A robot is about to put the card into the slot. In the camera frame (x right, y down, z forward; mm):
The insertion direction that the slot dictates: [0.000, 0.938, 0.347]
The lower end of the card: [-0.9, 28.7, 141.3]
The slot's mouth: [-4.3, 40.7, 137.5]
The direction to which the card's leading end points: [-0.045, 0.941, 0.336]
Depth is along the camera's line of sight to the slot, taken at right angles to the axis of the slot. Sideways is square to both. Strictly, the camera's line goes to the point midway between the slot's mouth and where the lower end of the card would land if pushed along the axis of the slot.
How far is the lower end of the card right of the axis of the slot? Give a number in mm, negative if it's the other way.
3.6

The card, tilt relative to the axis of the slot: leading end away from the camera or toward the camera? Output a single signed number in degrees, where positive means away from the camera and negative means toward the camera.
-0.6

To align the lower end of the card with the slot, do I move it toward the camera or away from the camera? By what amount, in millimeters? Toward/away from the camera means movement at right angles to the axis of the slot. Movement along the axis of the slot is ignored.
toward, 7.7 mm

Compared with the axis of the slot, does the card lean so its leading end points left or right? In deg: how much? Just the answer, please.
left, 2.6°
